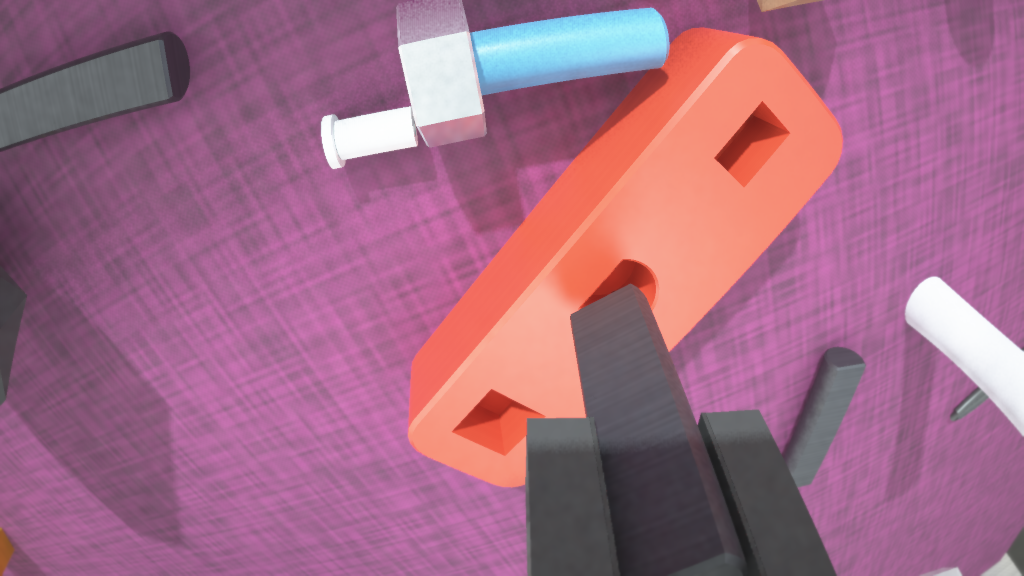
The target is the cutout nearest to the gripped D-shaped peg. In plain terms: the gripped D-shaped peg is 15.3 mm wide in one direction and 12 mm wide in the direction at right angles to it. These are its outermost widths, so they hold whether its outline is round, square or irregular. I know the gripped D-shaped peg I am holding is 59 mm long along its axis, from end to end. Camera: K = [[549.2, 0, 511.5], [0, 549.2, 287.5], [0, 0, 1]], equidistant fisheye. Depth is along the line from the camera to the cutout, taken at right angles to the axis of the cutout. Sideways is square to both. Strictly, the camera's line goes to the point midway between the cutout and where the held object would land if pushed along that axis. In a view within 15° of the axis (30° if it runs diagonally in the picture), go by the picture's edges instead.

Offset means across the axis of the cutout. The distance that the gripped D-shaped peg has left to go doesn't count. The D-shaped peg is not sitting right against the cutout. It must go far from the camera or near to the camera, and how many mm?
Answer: Far from the camera, by 2.5 mm.

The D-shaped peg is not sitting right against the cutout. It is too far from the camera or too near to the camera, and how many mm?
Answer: Too near to the camera, by 2.5 mm.

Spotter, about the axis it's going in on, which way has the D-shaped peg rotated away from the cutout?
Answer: Clockwise

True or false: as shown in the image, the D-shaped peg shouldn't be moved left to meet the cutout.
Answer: True

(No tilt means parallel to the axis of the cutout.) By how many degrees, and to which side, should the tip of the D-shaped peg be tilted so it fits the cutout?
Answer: 5° to the left

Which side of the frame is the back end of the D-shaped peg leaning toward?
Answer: Left

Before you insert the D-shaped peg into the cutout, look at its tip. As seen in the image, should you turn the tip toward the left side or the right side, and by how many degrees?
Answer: The left side, 5 degrees

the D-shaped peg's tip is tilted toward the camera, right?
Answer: no
